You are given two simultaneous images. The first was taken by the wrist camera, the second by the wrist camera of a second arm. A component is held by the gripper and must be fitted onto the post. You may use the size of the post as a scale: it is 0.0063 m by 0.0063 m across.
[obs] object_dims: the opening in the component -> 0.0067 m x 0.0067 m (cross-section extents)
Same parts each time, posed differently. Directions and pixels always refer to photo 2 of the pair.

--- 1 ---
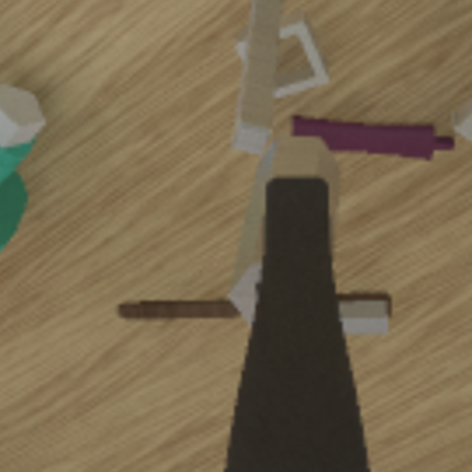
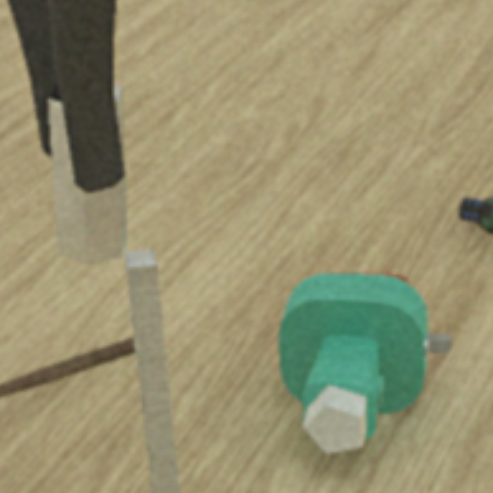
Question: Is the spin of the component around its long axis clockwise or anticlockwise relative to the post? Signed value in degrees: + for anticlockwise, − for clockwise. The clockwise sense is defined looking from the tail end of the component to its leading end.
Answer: 16.8
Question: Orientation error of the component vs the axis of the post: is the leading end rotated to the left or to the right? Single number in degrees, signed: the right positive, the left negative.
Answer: -4.3
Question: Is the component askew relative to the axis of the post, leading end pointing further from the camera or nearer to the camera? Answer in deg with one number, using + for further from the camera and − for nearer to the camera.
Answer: -0.1
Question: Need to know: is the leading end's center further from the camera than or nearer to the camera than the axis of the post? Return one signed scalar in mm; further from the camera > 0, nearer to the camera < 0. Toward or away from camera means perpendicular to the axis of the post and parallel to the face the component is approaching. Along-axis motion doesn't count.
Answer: -0.1
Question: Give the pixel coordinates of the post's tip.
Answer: (140, 255)
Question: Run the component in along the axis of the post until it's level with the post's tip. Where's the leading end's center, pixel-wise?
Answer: (94, 261)

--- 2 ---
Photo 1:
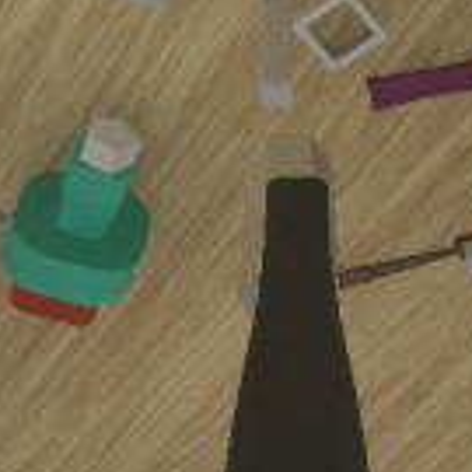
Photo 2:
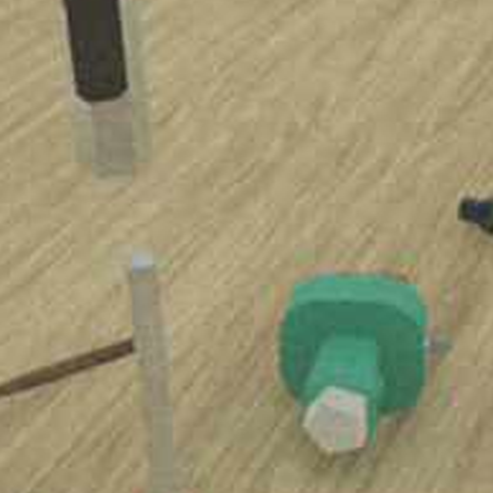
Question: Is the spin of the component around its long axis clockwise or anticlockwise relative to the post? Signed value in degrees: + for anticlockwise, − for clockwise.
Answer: 0.0
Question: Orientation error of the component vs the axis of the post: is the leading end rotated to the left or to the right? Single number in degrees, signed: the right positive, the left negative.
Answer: 0.0
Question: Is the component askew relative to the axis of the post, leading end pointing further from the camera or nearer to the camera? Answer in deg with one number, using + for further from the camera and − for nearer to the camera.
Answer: 0.0
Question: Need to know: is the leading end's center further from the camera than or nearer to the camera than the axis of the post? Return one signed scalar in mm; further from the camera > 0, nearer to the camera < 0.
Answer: 0.2
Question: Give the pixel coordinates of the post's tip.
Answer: (140, 255)
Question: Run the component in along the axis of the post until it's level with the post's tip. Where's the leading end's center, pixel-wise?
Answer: (125, 257)
